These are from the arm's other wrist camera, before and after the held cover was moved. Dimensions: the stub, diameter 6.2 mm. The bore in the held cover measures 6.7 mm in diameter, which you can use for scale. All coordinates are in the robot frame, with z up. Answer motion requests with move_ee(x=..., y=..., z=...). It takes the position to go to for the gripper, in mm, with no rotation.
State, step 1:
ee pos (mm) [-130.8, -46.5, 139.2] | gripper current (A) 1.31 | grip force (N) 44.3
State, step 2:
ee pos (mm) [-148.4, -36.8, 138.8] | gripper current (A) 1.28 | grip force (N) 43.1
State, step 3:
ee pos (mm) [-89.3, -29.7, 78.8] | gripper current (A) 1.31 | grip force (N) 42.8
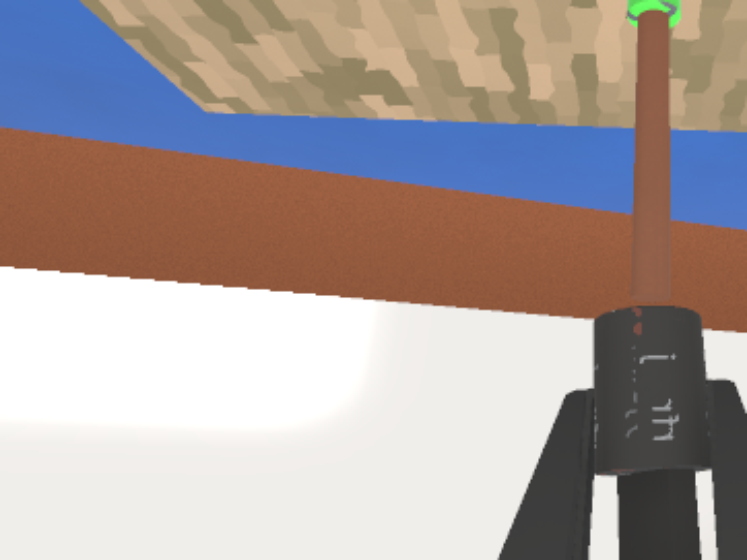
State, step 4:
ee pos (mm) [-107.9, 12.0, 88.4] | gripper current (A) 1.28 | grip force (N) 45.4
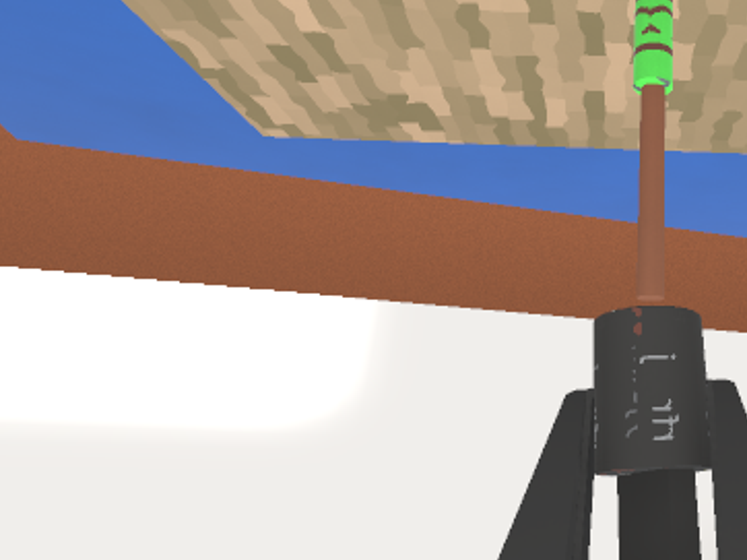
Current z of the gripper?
88.4 mm
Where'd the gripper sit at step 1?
[-130.8, -46.5, 139.2]
